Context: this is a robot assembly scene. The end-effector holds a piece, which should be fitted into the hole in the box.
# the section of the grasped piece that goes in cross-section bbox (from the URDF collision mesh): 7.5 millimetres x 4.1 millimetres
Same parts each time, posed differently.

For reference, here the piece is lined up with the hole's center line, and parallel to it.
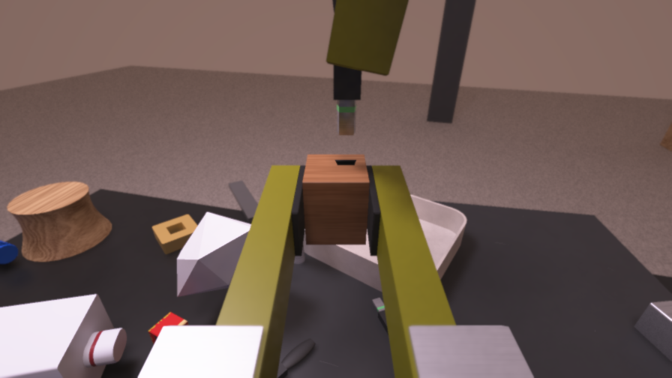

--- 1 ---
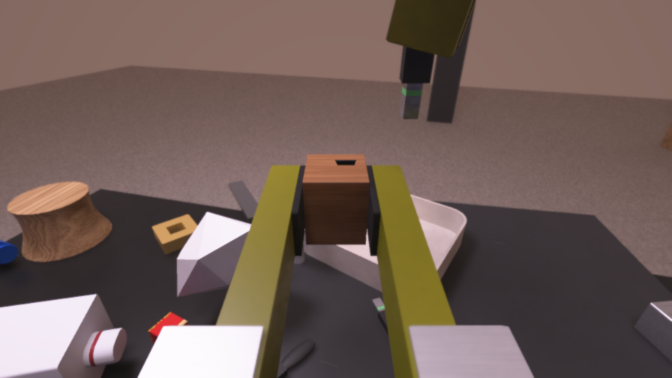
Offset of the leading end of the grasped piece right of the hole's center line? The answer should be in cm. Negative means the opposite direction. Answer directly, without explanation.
+2.5
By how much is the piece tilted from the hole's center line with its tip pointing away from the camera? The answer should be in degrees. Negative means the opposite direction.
+5
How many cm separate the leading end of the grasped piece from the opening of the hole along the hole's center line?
1.9 cm

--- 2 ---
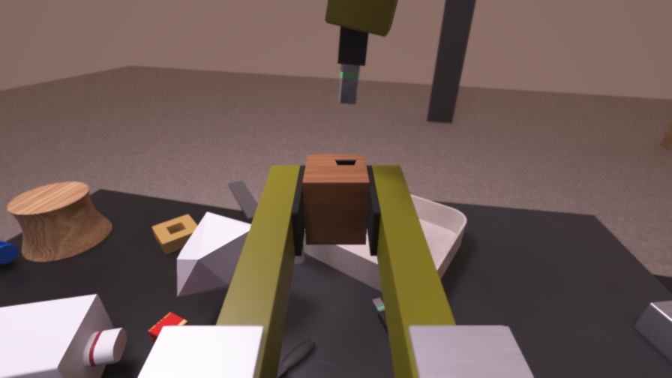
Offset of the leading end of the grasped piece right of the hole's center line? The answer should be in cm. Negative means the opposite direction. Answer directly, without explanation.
0.0
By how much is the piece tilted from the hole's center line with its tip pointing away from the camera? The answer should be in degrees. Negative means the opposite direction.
-7
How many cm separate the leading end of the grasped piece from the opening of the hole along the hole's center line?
2.4 cm

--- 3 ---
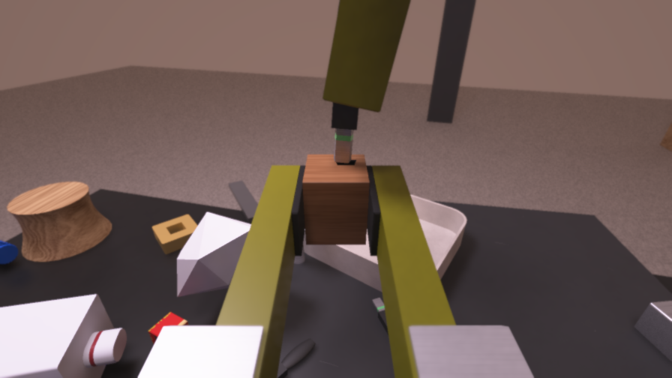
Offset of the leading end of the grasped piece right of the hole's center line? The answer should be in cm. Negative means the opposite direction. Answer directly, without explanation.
-0.2
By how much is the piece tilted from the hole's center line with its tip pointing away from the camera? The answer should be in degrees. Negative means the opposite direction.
-7
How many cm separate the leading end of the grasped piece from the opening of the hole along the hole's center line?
0.1 cm

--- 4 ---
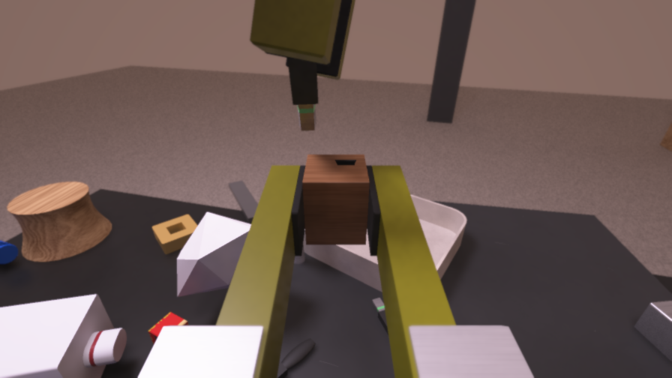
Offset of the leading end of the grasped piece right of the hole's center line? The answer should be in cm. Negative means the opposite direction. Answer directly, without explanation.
-1.6
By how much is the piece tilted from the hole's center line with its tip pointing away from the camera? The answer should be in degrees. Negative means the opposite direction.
+20
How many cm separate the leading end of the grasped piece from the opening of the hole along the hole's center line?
1.1 cm

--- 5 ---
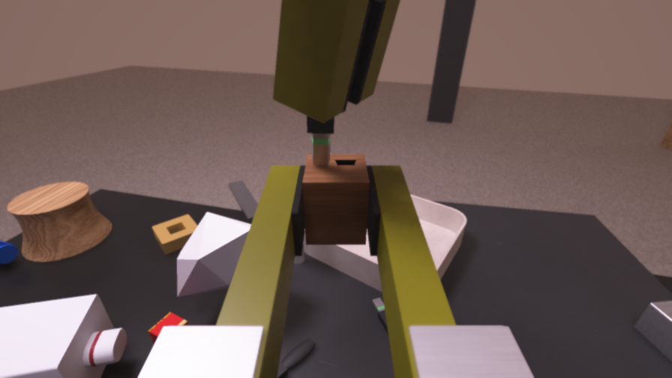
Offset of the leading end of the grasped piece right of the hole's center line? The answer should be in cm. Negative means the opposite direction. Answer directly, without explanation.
-1.0
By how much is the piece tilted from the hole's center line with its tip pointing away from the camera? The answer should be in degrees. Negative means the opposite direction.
+3
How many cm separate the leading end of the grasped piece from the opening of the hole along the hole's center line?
0.1 cm

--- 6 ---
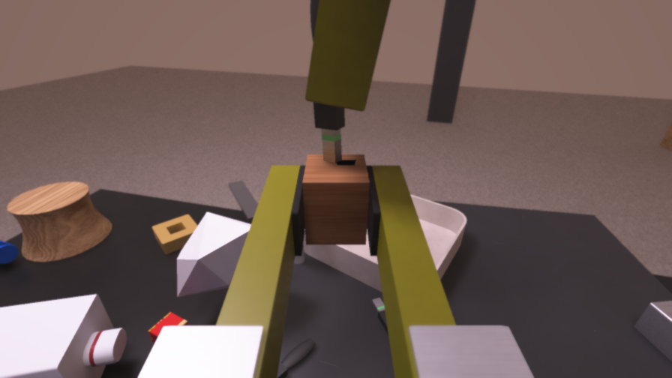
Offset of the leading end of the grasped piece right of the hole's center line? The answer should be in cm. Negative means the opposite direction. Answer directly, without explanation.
-0.6
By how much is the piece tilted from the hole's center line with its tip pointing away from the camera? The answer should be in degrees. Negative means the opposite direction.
-3
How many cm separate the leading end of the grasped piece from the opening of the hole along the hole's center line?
0.1 cm
